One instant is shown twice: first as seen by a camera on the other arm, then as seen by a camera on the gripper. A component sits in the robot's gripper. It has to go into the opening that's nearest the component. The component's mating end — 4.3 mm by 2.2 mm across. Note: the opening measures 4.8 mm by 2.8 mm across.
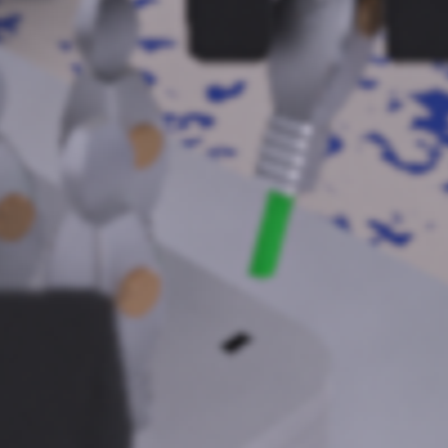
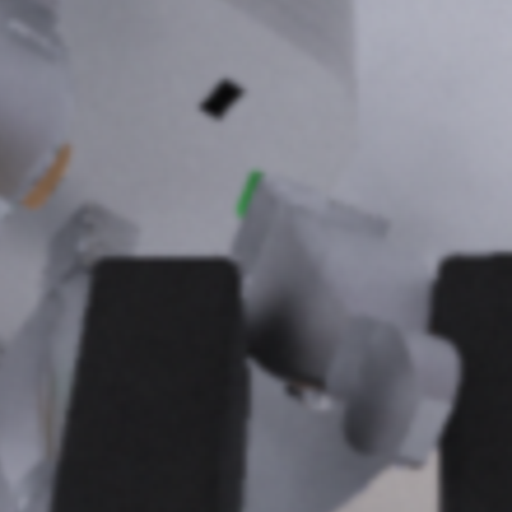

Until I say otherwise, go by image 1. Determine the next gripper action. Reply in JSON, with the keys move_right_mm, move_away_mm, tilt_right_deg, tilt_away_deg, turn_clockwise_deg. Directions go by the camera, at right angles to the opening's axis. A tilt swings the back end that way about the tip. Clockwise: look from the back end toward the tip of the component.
{"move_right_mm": -3.4, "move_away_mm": 1.7, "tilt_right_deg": -14, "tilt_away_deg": -23, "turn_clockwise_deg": 13}
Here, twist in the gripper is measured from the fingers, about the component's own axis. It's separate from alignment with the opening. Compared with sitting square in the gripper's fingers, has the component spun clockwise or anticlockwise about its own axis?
Clockwise
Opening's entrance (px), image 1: (236, 343)
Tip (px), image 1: (260, 276)
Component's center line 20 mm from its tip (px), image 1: (297, 134)
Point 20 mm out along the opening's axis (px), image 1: (234, 227)
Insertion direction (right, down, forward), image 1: [-0.05, 0.78, 0.62]
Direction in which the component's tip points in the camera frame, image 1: [-0.26, 0.94, 0.23]
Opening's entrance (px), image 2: (221, 99)
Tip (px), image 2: (253, 192)
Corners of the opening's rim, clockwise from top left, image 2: (224, 76), (247, 90), (218, 121), (196, 107)
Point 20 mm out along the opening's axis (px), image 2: (211, 228)
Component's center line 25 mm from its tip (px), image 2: (308, 268)
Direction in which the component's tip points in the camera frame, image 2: [-0.27, -0.29, 0.92]
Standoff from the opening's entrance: 13.1 mm
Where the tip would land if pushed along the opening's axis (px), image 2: (257, 111)
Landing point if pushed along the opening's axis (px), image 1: (260, 350)
